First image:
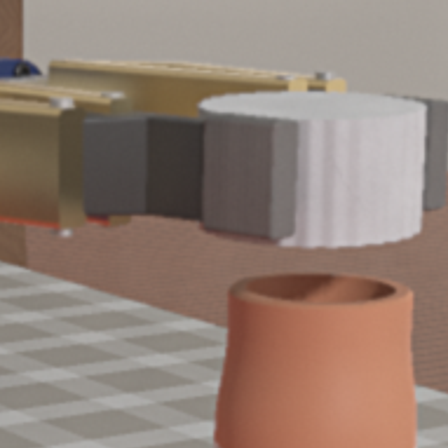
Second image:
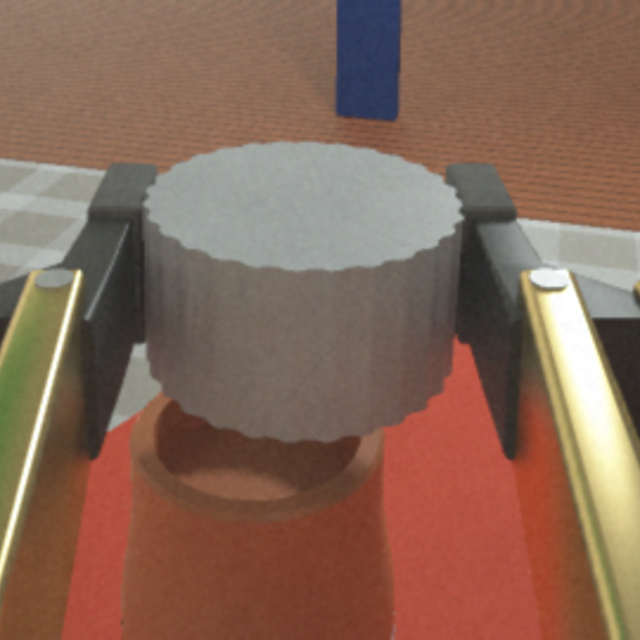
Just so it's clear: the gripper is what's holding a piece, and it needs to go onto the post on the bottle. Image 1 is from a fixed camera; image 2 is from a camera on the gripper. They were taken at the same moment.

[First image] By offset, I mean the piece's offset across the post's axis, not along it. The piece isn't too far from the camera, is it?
No, it isn't.
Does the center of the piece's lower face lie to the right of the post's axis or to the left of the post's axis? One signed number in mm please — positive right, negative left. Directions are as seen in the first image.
-3
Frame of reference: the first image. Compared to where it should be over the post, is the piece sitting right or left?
left
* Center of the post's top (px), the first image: (320, 288)
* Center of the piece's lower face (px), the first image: (308, 226)
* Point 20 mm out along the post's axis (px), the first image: (324, 191)
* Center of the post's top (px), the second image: (257, 428)
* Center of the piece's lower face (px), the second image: (299, 345)
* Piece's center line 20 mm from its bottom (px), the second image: (302, 223)
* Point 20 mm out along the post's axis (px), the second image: (257, 310)
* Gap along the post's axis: 14 mm
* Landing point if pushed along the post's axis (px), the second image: (299, 424)
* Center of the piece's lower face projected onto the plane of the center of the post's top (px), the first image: (306, 292)
